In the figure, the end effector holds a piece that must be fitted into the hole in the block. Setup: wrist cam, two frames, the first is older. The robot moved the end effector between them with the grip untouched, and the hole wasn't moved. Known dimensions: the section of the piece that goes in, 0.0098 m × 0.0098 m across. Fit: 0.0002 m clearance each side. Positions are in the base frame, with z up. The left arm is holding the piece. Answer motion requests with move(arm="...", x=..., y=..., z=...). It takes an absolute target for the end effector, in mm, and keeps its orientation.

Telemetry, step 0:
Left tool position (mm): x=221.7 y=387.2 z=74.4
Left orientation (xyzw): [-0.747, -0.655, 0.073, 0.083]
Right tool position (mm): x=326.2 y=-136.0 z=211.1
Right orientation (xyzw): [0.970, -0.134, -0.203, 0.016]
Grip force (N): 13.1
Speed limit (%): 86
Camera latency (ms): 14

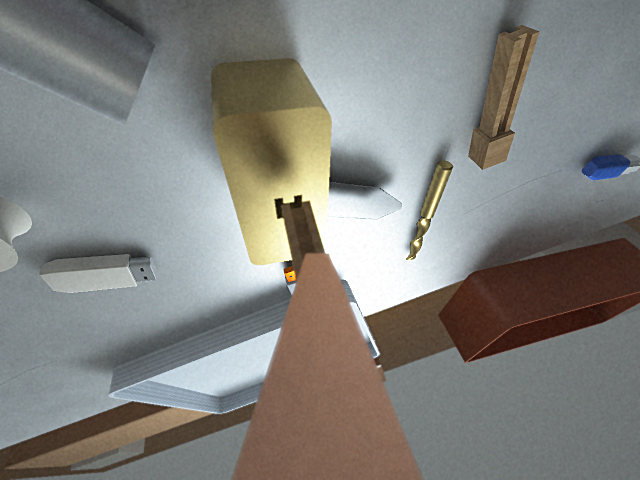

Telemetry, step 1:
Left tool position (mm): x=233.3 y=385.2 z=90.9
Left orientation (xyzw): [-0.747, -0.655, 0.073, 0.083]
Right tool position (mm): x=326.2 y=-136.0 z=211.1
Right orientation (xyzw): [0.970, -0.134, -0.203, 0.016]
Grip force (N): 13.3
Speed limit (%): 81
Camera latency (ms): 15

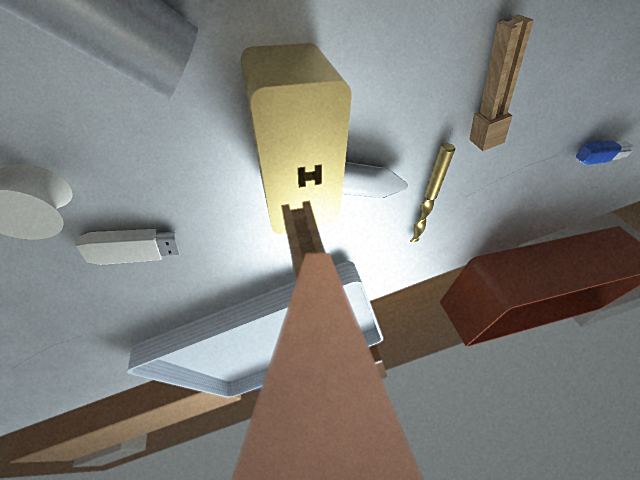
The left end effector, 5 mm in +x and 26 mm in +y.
move(arm="left", x=238.3, y=411.2, z=90.9)
